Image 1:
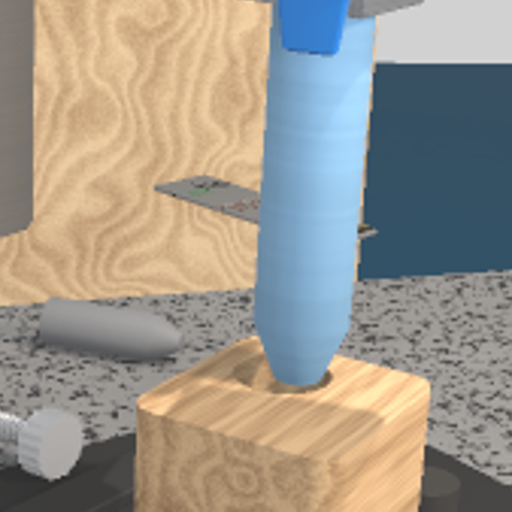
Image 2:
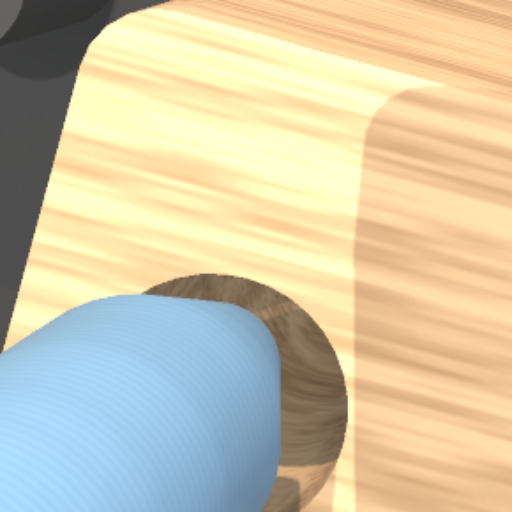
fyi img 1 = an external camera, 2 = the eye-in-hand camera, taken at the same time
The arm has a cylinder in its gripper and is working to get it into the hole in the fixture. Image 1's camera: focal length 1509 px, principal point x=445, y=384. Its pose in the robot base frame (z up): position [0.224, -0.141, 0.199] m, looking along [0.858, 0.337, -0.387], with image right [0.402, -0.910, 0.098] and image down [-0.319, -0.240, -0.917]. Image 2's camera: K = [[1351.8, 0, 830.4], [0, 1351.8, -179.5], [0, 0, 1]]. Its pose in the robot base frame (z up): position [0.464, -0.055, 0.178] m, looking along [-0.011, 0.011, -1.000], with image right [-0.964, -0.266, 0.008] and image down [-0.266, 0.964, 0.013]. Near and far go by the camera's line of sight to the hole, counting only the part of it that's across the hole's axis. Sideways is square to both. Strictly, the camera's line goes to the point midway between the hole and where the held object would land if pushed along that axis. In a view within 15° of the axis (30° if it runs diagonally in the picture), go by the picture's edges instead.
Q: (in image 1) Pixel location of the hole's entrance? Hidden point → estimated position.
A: x=282, y=374
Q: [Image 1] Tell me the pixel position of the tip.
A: x=297, y=376
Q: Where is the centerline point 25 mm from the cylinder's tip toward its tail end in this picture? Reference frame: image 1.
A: x=305, y=269
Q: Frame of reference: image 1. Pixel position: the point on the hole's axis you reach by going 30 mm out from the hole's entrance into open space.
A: x=290, y=245
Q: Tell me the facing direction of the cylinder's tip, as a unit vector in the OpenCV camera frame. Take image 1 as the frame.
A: [-0.10, 0.92, 0.38]
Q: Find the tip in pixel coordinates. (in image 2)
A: x=215, y=367
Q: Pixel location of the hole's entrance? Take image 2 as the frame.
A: x=211, y=409
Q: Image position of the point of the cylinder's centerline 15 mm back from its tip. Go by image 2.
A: x=118, y=454
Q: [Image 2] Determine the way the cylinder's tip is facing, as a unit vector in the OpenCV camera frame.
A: [0.00, -0.01, 1.00]
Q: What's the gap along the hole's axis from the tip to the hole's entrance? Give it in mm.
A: 0.2 mm
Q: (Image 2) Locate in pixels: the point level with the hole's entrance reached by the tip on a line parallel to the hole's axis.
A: x=216, y=366
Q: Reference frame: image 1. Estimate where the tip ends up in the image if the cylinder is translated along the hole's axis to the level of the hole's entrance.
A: x=297, y=377
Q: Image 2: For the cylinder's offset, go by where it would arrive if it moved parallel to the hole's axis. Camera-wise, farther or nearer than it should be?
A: Nearer
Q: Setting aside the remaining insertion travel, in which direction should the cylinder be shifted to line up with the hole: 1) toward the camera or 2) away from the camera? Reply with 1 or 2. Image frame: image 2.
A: 2
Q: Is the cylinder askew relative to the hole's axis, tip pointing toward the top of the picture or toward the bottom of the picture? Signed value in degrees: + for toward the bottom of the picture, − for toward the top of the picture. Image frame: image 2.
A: 0
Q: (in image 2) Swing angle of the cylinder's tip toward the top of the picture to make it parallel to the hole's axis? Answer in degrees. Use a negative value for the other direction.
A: 0
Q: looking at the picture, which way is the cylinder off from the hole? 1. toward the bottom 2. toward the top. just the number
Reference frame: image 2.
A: 2
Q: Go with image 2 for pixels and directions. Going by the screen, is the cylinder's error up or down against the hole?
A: The error is up on the screen.
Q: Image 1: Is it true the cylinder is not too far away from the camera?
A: Yes
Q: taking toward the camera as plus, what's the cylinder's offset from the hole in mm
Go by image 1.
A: +1.1 mm
